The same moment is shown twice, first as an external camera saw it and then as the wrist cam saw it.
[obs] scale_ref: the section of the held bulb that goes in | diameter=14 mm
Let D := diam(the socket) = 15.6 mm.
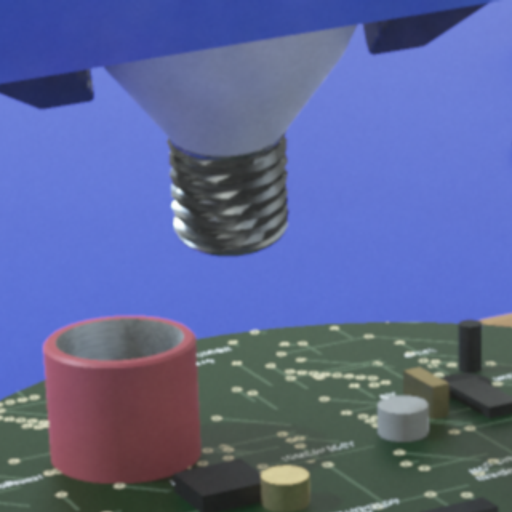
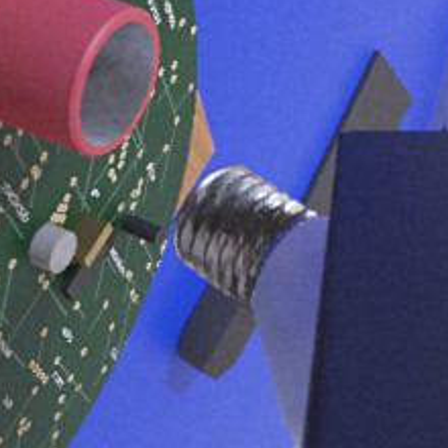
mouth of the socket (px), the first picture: (119, 339)
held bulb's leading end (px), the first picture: (231, 227)
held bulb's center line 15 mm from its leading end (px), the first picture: (226, 116)
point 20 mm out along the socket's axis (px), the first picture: (110, 178)
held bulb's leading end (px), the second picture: (211, 212)
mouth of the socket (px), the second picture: (119, 84)
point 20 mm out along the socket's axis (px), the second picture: (269, 139)
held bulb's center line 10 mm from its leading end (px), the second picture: (270, 253)
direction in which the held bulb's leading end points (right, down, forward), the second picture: [-0.73, -0.43, 0.53]
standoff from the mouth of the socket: 13 mm
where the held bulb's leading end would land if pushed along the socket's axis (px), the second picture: (120, 176)
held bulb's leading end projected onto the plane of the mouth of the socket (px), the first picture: (235, 332)

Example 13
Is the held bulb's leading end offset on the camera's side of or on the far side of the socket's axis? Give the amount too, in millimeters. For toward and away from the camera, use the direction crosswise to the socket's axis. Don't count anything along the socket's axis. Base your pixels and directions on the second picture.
9 mm to the far side

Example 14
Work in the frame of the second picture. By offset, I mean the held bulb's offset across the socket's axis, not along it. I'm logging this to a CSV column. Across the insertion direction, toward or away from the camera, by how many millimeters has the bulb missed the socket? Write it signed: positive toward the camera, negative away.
-9

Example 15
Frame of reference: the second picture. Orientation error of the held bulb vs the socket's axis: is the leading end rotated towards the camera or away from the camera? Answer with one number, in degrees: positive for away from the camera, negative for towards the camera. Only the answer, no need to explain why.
14

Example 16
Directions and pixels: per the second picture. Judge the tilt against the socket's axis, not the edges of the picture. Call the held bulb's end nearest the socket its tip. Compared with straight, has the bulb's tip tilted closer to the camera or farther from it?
Farther from the camera.

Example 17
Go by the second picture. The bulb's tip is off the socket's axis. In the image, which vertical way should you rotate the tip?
Down

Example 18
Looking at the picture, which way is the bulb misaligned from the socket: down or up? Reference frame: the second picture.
Down

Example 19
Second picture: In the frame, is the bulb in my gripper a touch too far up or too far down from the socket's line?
down

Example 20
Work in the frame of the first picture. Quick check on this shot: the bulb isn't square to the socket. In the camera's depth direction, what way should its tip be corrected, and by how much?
Toward the camera, 17°

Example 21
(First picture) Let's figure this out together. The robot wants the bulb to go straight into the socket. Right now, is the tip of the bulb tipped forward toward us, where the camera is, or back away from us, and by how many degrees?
Back away from us, 17 degrees.

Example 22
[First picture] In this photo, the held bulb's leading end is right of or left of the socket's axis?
right

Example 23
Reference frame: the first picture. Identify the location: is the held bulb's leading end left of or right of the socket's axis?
right
